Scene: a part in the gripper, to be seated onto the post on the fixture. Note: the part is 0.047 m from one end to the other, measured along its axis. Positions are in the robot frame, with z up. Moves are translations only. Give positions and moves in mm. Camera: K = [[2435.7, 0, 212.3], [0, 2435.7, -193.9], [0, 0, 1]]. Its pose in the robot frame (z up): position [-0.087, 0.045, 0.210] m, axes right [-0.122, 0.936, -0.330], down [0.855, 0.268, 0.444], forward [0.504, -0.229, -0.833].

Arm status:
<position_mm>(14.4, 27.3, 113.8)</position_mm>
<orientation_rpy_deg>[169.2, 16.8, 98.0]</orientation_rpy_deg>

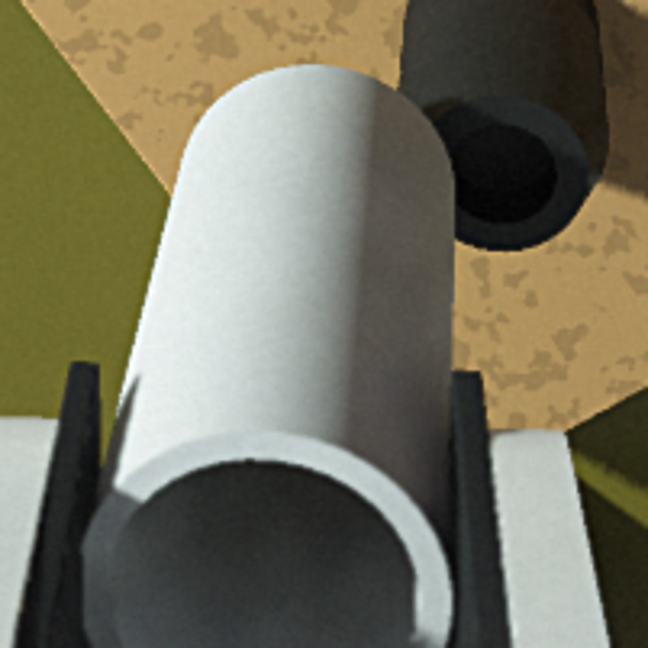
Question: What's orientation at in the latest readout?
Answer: [169.2, 16.8, 98.0]
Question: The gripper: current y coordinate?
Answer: 27.3
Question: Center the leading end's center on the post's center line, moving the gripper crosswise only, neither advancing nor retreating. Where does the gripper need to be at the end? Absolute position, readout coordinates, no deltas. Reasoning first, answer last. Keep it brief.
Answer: Now at (14.4, 27.3, 113.8)
Move by (-2.1, 12.1, -2.9)
x: 14.4 - 2.1 = 12.3
y: 27.3 + 12.1 = 39.4
z: 113.8 - 2.9 = 110.9
Final answer: (12.3, 39.4, 110.9)
